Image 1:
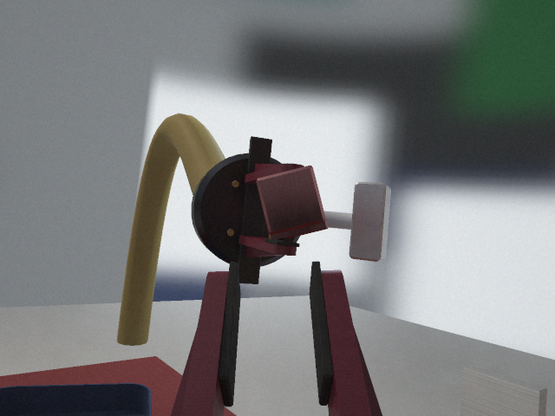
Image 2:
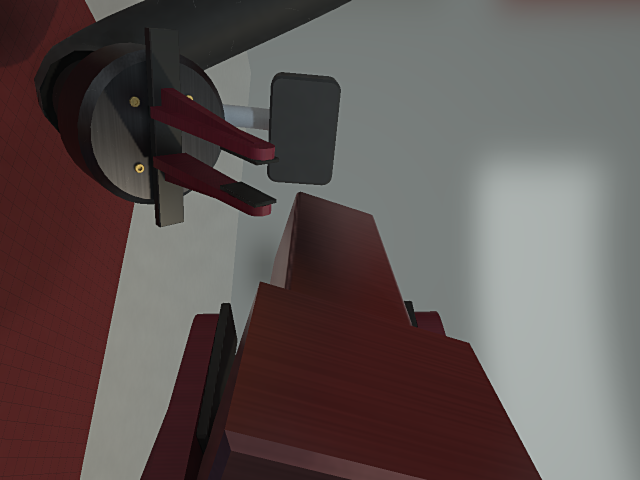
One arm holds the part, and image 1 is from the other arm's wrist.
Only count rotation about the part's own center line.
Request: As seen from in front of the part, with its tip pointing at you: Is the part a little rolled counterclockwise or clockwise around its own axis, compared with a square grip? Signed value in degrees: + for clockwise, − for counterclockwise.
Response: -19

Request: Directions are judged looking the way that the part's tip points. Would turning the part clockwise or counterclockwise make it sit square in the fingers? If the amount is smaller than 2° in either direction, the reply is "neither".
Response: counterclockwise
